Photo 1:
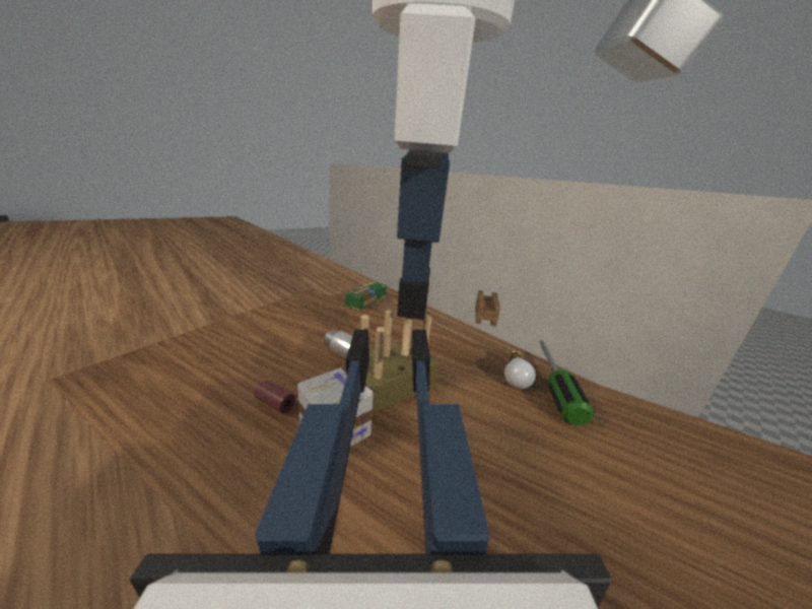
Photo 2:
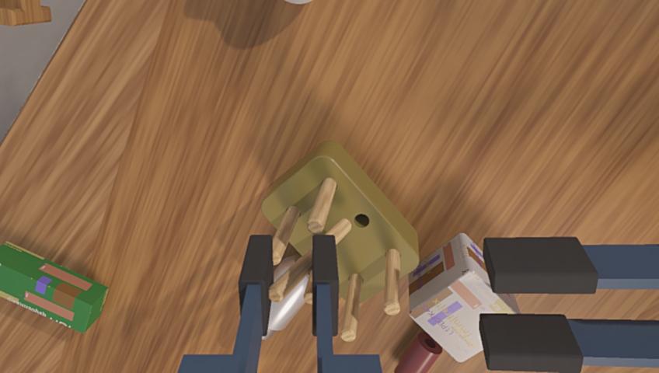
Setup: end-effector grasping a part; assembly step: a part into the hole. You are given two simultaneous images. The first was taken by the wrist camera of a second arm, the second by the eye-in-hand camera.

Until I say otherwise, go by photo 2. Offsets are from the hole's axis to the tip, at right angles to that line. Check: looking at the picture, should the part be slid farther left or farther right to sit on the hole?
Farther right
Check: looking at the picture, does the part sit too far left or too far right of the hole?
Too far left
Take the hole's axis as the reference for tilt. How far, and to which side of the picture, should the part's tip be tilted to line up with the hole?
18° to the left
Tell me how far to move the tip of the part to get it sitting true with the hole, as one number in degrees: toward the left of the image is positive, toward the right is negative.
18°
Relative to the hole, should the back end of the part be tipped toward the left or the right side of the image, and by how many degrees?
Toward the right side, 18 degrees
